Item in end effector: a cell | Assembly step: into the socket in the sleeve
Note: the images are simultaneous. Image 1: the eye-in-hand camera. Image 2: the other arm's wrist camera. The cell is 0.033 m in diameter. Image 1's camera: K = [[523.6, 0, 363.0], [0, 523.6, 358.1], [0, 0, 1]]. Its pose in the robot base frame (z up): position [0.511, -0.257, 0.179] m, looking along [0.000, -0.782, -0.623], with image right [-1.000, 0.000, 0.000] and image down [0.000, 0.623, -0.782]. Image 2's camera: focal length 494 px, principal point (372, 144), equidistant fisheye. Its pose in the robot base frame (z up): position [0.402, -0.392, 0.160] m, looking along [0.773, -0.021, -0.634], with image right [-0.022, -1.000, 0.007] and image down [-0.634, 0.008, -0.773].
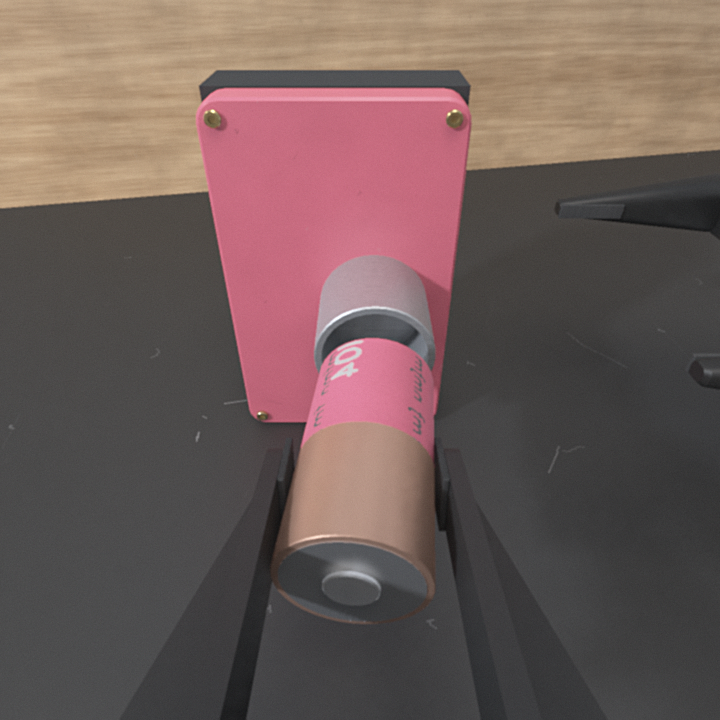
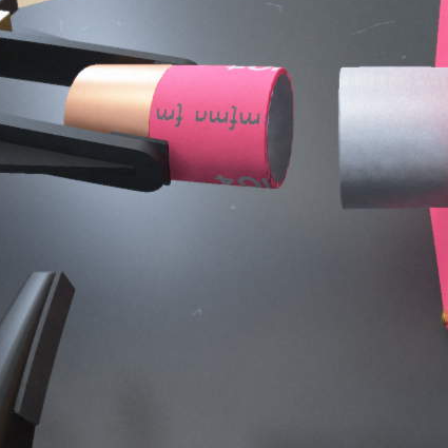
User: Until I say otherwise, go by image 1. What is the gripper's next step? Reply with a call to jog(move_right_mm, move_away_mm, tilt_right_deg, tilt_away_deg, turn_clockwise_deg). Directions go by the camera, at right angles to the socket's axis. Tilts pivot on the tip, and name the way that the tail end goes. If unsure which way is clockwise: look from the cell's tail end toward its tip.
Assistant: jog(-0.1, 3.6, 6, 1, 0)
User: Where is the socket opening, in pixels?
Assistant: (374, 358)
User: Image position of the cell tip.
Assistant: (375, 383)
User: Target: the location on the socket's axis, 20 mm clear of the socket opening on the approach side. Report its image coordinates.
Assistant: (375, 401)
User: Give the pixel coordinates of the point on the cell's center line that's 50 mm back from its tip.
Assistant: (357, 536)
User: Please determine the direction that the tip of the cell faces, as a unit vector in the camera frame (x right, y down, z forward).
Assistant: [0.10, -0.61, 0.78]
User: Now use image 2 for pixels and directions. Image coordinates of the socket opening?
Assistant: (341, 138)
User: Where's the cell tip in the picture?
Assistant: (281, 128)
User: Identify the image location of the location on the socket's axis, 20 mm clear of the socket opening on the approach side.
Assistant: (269, 138)
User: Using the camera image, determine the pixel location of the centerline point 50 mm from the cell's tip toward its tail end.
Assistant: (123, 120)
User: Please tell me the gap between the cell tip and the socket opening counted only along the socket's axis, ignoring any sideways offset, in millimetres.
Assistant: 16.2 mm
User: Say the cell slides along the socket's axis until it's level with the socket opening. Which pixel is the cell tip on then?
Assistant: (341, 127)
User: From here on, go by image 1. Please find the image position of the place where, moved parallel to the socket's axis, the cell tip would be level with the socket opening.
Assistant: (374, 349)
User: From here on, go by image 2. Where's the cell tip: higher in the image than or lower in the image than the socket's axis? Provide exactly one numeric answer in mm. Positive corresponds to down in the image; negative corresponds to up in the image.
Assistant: -2.8
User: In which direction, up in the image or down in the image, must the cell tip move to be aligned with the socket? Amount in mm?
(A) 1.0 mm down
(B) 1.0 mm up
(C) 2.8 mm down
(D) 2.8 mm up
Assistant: C
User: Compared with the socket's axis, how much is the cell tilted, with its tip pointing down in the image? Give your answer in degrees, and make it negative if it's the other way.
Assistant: 4
